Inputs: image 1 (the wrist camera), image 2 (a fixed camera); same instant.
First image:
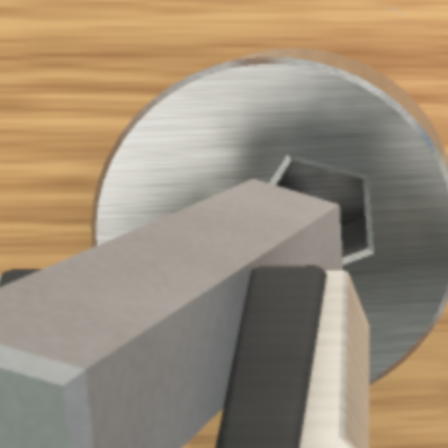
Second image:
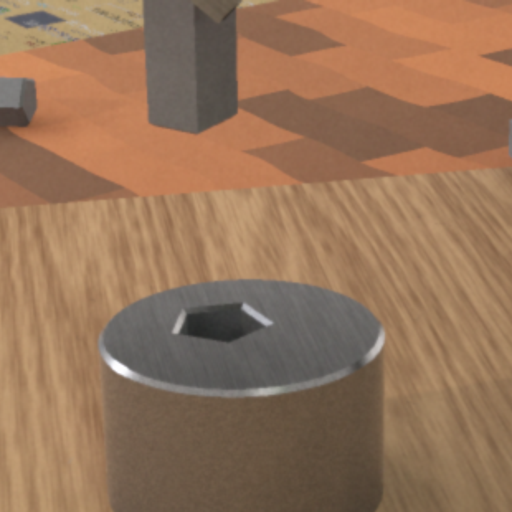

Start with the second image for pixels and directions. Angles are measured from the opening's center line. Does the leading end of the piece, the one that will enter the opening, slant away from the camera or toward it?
away
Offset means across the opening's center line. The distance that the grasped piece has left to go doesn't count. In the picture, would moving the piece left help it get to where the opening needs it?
No
